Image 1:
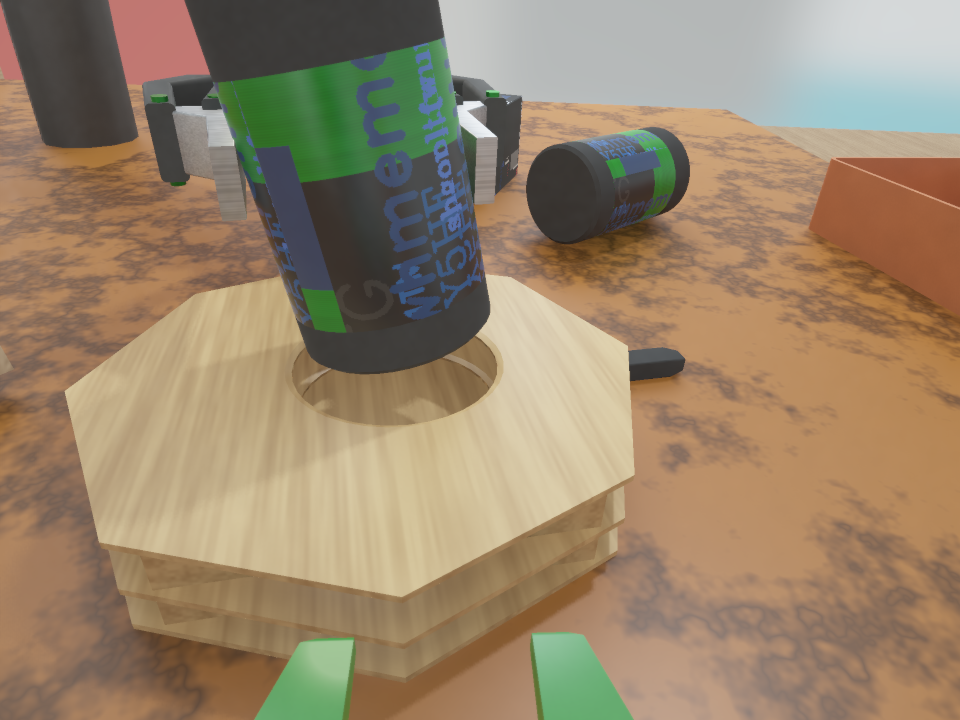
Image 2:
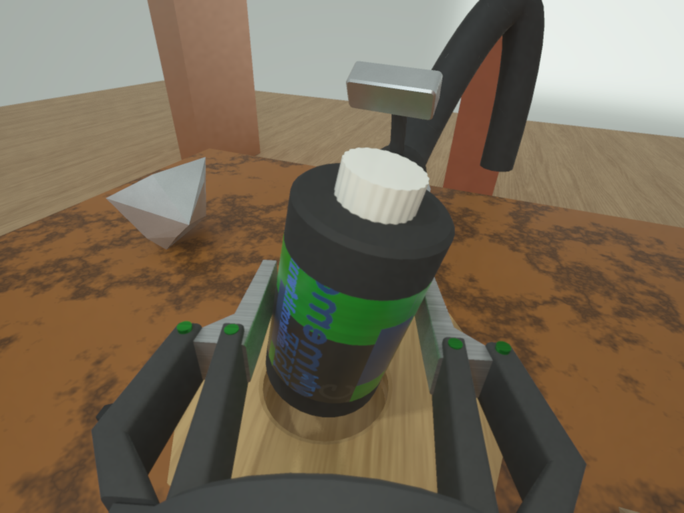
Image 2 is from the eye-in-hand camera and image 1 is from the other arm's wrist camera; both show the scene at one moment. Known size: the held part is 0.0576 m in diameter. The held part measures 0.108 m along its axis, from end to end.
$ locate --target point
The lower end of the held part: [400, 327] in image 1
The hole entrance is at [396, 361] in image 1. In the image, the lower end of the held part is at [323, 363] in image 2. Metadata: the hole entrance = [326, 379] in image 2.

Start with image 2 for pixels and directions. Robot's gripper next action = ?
Swing the held part's tail end 10.3 degrees to the left and 5.3 degrees away from the viewer, pivoting on its leading end. Then guide it straight in.
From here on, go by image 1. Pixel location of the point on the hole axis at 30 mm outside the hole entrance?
[393, 274]
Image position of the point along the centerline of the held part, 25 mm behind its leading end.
[380, 252]
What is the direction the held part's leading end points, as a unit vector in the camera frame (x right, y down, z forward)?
[0.16, 0.85, 0.50]
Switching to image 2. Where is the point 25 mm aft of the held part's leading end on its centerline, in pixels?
[333, 331]
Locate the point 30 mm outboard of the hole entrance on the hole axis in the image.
[327, 338]
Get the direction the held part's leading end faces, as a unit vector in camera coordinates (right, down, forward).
[-0.22, 0.76, 0.61]
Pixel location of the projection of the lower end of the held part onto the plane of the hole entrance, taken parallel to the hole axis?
[323, 378]
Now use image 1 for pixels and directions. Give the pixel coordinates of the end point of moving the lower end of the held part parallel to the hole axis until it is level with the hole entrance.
[401, 360]
